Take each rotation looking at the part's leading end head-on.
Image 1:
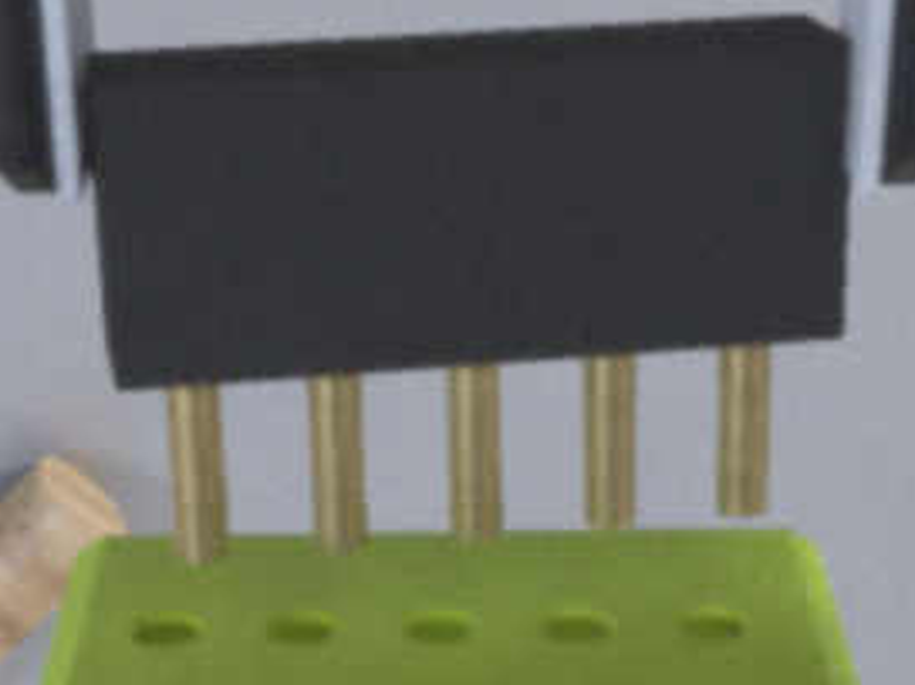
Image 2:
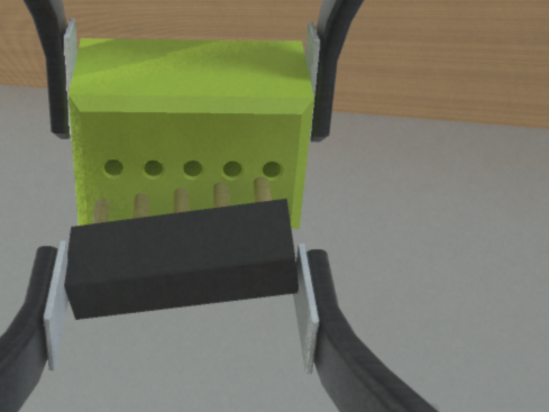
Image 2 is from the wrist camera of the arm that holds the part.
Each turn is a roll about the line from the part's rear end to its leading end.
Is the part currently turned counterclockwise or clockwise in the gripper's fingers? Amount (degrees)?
Clockwise, 10°
